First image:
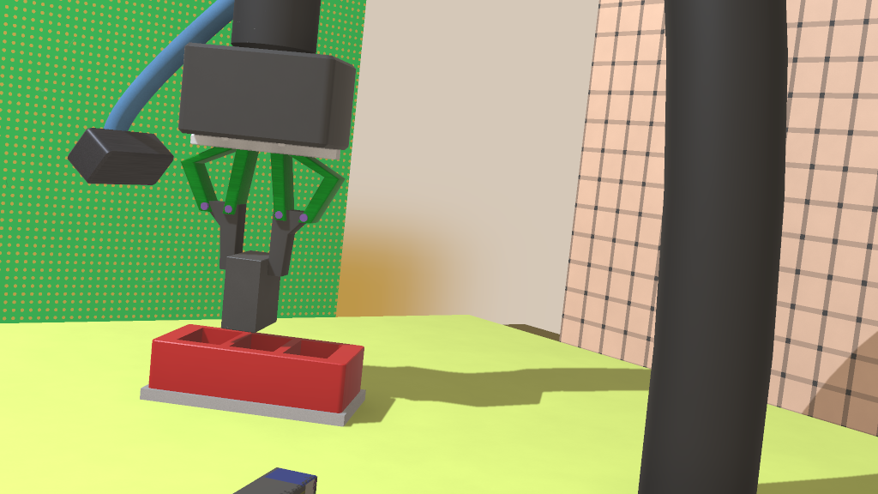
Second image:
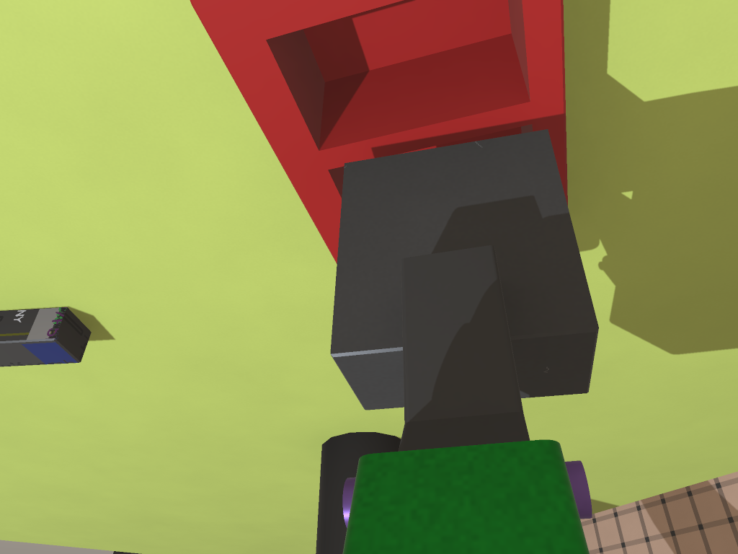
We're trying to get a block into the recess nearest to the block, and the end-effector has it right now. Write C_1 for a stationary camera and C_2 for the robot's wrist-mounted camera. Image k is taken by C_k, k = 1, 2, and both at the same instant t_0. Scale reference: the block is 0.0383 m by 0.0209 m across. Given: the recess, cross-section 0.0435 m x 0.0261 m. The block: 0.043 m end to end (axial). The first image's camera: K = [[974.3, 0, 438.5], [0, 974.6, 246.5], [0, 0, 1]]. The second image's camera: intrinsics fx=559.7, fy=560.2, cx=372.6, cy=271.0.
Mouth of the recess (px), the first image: (262, 342)
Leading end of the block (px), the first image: (249, 325)
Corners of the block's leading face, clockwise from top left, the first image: (220, 328), (244, 317), (276, 322), (254, 333)
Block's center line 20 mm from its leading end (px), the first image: (252, 292)
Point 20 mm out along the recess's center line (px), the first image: (265, 309)
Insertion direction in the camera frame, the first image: [-0.10, 0.99, 0.09]
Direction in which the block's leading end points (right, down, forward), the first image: [-0.10, 0.99, 0.11]
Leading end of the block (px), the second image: (449, 184)
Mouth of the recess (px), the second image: (437, 190)
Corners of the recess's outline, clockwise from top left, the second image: (327, 169), (532, 124), (539, 210), (363, 243)
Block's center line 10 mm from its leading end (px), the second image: (452, 221)
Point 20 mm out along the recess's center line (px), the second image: (444, 260)
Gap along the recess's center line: 9 mm
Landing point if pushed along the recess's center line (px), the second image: (446, 155)
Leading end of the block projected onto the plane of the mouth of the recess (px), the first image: (248, 339)
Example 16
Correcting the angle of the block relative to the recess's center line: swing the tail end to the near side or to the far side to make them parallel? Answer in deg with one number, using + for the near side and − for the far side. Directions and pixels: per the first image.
-1
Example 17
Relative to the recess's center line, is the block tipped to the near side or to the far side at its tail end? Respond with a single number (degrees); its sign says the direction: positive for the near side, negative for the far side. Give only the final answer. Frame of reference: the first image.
1
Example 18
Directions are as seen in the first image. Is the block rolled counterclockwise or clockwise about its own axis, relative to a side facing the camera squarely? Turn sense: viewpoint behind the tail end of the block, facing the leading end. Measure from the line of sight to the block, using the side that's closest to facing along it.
Clockwise
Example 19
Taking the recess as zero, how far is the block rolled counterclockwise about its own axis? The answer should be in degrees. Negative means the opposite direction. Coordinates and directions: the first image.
-3
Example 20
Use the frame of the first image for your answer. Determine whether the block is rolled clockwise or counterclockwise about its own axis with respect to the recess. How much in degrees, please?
3 deg clockwise
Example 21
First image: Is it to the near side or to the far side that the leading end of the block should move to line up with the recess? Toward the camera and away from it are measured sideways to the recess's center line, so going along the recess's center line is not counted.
Near side
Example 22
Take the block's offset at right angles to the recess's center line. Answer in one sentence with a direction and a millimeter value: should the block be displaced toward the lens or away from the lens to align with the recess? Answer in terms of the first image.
It should be displaced 6 mm toward the lens.
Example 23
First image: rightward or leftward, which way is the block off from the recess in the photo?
leftward
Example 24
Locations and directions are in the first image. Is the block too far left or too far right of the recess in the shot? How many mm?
Left, 8 mm
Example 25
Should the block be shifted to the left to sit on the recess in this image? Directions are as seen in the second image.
Yes
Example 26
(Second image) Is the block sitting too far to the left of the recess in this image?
No
